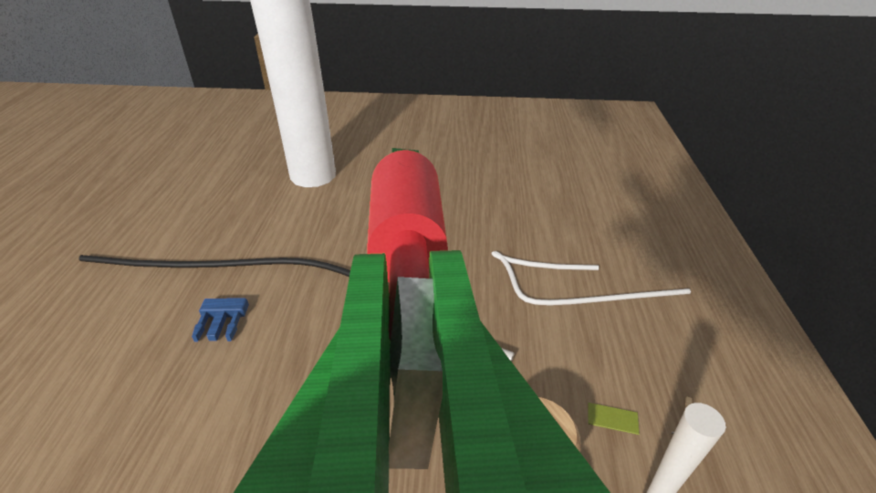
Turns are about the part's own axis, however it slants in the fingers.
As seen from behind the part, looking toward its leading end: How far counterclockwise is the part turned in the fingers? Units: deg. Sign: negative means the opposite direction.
-8
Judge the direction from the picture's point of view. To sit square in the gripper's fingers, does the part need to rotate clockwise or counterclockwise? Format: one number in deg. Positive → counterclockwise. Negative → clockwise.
8
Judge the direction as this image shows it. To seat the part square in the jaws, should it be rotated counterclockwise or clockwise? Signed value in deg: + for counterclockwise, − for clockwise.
8
